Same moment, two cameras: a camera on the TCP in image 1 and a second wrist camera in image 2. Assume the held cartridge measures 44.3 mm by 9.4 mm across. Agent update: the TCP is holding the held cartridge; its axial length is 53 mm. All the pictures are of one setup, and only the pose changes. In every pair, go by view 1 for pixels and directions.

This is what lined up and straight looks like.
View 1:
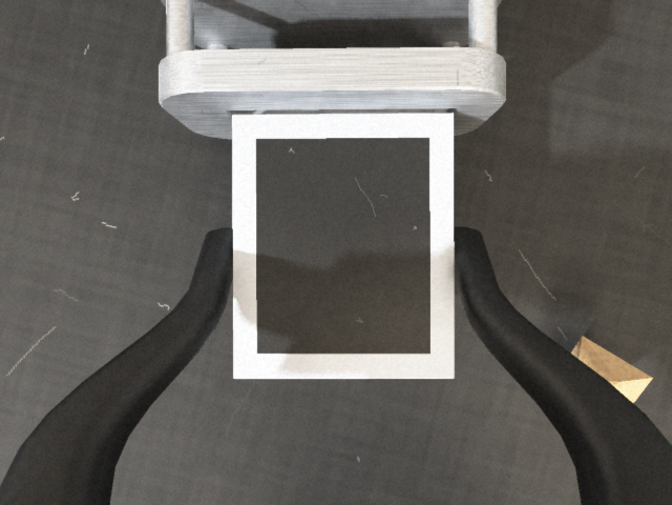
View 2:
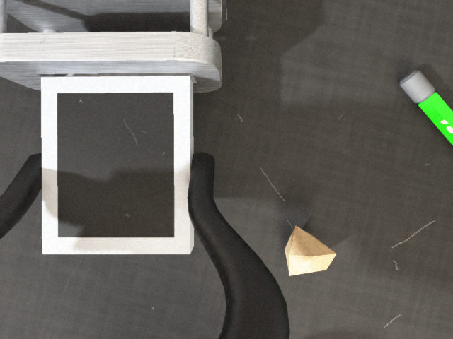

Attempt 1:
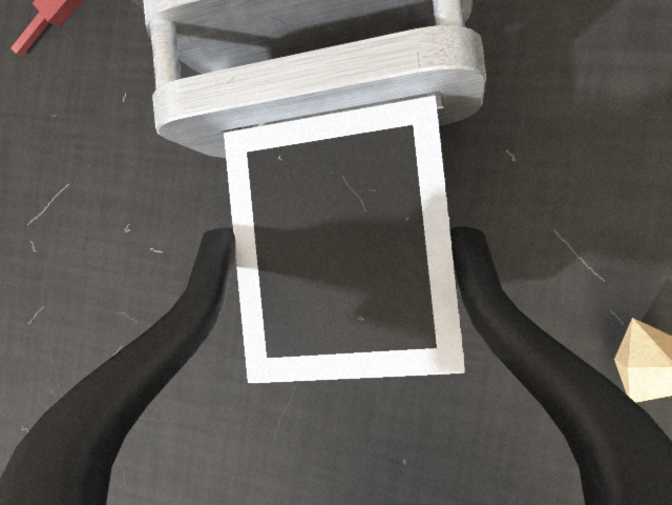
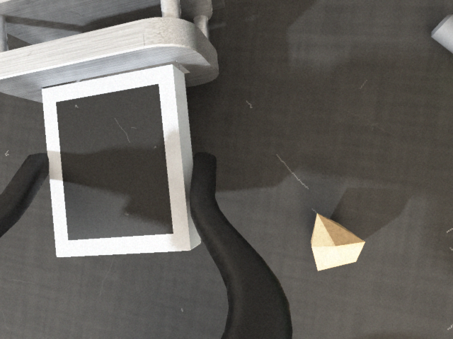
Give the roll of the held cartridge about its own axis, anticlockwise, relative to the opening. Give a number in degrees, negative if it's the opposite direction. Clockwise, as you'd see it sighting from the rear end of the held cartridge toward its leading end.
0
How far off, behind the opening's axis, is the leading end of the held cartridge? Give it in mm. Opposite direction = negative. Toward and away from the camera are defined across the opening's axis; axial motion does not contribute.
0
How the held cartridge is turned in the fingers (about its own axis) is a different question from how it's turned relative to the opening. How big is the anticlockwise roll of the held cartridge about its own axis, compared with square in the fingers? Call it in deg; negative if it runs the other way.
13
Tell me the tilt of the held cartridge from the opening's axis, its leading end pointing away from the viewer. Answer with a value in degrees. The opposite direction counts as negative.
0
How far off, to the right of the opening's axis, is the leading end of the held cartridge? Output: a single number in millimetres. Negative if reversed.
0
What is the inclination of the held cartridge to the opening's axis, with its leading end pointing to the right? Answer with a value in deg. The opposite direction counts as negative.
0
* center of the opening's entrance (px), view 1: (331, 119)
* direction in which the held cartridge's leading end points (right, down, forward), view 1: [-0.10, -0.99, 0.03]

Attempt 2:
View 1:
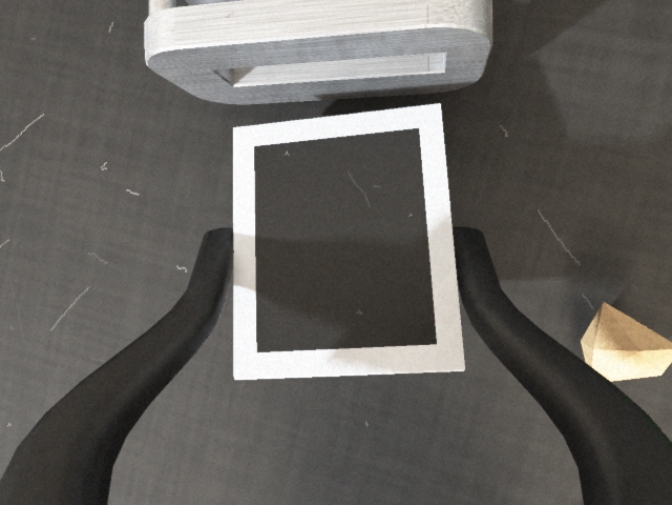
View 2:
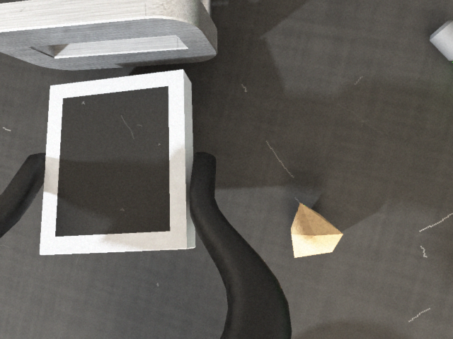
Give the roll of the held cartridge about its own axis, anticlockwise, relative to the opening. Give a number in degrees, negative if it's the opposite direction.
-2
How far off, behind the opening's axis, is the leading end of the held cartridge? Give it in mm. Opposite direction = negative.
7
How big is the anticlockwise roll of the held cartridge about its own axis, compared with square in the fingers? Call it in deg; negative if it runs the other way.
8
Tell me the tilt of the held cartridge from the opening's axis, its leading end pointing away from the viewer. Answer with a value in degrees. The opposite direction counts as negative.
13
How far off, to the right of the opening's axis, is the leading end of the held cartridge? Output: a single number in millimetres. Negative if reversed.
1
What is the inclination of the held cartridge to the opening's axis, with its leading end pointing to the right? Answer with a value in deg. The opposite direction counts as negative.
-2
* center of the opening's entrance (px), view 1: (329, 71)
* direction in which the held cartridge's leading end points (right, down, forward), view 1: [-0.04, -0.98, 0.20]

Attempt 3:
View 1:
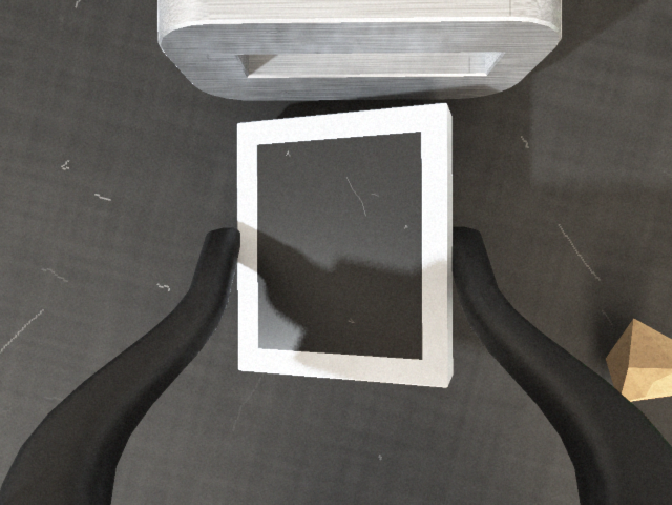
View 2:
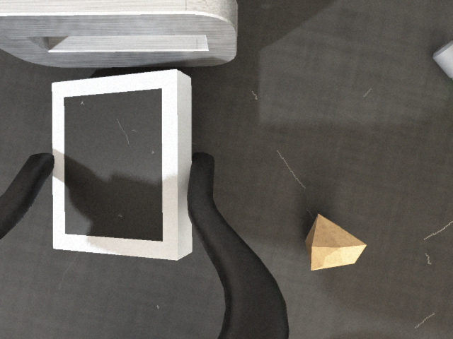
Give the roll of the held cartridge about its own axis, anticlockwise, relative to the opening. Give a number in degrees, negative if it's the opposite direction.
18
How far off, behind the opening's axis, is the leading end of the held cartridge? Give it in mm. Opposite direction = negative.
13
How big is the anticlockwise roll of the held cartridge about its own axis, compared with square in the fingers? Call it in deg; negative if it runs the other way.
18
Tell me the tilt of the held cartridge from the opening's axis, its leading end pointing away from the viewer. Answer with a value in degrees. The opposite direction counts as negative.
0
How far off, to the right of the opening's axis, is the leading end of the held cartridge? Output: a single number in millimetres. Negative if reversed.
-5
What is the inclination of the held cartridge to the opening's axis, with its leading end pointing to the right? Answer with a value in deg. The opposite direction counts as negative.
0
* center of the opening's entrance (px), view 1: (368, 65)
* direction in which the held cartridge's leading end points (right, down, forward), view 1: [0.00, -1.00, -0.01]

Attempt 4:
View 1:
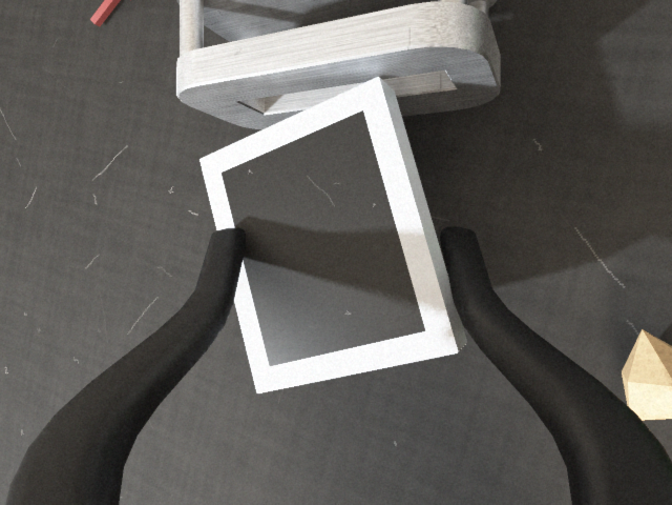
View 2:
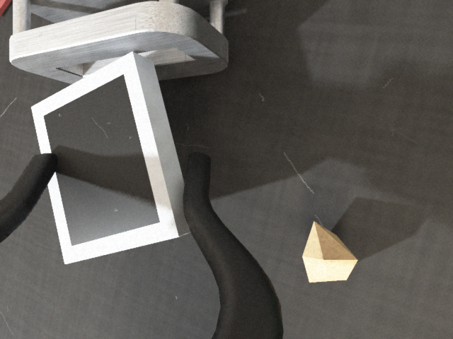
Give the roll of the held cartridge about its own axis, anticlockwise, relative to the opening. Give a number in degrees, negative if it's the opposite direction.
1
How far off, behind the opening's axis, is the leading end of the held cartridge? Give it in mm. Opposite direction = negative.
1
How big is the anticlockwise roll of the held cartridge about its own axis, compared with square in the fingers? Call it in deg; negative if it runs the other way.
25
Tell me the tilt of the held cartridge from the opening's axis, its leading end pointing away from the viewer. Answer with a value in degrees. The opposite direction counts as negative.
6
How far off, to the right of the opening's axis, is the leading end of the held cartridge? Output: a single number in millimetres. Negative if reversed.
-11
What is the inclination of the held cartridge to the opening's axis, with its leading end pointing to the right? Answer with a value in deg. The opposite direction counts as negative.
-15
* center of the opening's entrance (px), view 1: (342, 95)
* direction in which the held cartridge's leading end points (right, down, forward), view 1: [-0.26, -0.96, 0.10]

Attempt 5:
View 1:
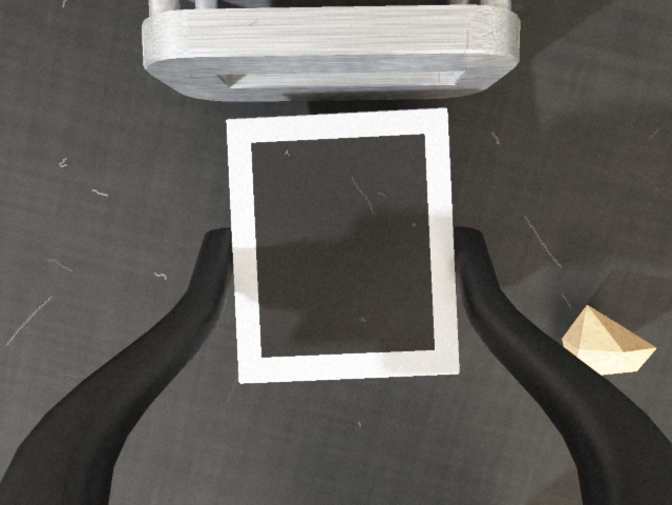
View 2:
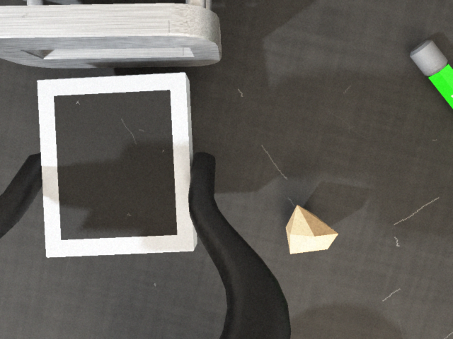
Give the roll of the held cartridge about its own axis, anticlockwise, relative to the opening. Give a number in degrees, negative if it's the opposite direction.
0
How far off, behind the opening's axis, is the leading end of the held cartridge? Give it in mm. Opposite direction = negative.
6
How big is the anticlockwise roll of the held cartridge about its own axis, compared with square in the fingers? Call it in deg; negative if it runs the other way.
0
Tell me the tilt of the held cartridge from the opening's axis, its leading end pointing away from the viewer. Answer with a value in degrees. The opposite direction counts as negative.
6
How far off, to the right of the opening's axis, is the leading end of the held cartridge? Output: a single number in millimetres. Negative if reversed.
-1
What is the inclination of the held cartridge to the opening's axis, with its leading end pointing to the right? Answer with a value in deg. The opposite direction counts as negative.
-2
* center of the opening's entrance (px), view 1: (342, 80)
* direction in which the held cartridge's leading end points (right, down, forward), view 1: [-0.05, -1.00, -0.01]
